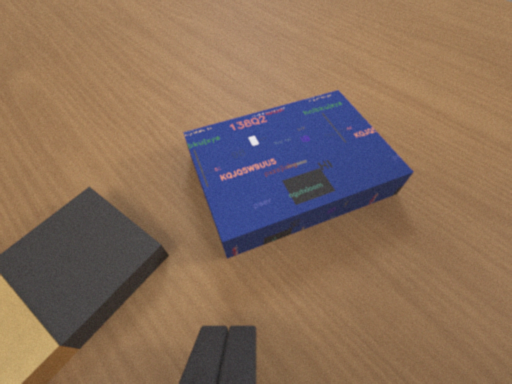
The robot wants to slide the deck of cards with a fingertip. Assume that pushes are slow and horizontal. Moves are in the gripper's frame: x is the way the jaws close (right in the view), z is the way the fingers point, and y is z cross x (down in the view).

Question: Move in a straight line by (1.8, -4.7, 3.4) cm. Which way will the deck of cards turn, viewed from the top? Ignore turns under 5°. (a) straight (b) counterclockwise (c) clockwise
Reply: c
